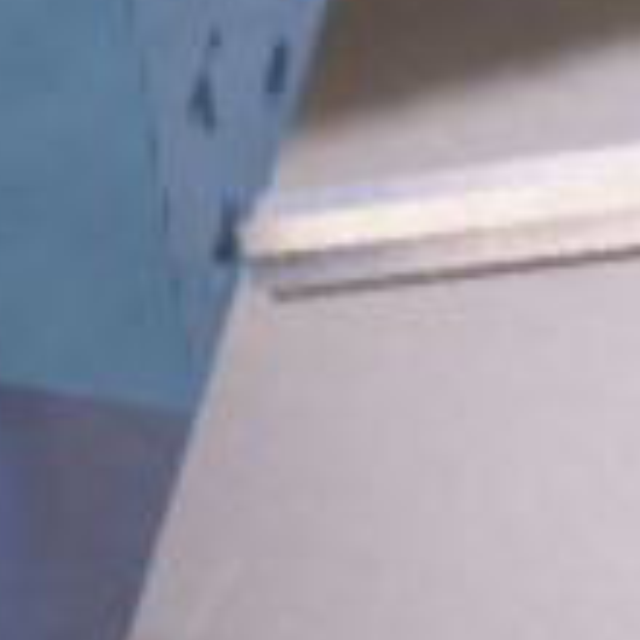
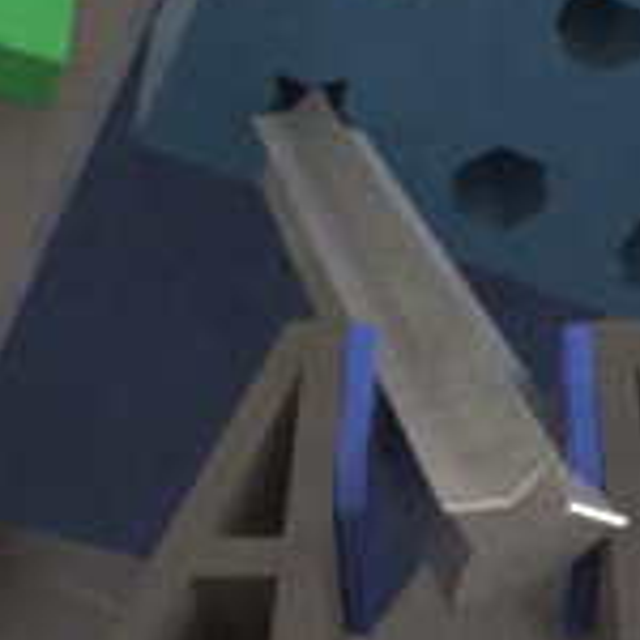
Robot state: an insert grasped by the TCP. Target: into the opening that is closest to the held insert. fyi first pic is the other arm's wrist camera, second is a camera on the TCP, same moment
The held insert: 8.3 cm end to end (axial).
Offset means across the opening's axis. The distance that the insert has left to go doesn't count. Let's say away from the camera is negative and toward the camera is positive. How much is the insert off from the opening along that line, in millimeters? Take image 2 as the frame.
-1.0 mm

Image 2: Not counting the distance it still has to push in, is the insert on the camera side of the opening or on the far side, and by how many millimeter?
On the far side, 1.0 mm.

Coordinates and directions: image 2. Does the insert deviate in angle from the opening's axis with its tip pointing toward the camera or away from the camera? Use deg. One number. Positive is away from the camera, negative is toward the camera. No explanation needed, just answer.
16

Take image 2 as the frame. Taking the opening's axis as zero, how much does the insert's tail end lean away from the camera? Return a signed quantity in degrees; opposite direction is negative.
-16

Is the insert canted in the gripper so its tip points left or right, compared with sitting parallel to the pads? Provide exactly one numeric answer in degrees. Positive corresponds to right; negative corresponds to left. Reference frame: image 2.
-16

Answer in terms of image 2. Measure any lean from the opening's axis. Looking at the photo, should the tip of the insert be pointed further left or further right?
It should be pointed further right.

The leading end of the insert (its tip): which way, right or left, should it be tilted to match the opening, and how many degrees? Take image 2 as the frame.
Right, 11°

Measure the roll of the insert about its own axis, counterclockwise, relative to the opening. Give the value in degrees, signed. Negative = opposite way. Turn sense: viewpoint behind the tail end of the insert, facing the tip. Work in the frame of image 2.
28

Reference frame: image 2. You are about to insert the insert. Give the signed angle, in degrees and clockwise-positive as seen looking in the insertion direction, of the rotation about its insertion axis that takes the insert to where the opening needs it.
+28°
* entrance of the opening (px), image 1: (225, 242)
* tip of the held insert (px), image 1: (258, 252)
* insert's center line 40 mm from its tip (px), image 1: (567, 212)
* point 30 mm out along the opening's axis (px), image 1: (466, 278)
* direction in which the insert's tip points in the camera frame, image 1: [-0.93, 0.12, 0.34]
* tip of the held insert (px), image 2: (303, 141)
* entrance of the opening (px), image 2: (307, 115)
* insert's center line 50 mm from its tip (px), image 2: (408, 328)
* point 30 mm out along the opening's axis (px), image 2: (302, 280)
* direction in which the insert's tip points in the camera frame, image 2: [-0.28, -0.37, 0.89]
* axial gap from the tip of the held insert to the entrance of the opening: 4.0 mm
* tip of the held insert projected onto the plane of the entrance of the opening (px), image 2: (303, 121)
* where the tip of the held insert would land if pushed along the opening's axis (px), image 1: (226, 247)
